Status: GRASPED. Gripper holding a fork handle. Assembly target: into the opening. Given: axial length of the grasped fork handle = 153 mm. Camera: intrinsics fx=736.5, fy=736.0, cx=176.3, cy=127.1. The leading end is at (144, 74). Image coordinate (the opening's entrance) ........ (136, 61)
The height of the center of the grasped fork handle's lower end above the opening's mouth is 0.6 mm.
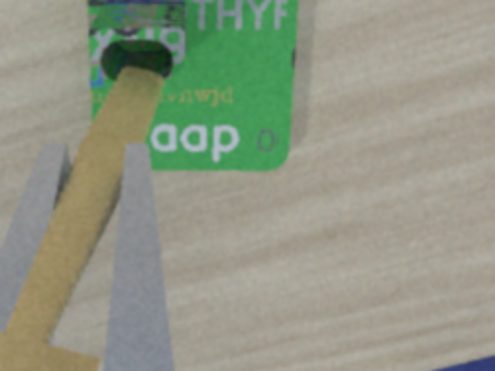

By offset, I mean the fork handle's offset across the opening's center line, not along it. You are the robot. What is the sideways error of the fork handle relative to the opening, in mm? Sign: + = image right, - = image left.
+2.6 mm
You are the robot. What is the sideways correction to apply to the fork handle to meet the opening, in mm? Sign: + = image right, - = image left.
-2.6 mm
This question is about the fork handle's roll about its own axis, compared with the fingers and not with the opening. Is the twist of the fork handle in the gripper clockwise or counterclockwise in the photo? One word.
clockwise
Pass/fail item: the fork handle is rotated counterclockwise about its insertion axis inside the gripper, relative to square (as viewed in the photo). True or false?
False
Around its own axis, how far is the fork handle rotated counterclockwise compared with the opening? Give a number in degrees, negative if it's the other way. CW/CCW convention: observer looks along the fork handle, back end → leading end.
-15
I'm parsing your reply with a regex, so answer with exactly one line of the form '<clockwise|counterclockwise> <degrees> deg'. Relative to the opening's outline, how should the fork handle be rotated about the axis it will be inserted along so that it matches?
counterclockwise 15 deg
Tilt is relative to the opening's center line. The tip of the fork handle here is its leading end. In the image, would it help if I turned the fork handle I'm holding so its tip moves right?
No
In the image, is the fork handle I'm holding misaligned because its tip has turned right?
Yes
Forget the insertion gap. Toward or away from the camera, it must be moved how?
Toward the camera
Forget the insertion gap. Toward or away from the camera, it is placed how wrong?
Too far away from the camera
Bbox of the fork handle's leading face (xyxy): [131, 67, 157, 81]
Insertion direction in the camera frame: [0.01, -0.35, 0.94]
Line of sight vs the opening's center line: 16°
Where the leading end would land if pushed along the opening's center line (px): (144, 73)
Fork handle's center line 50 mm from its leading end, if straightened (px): (130, 144)
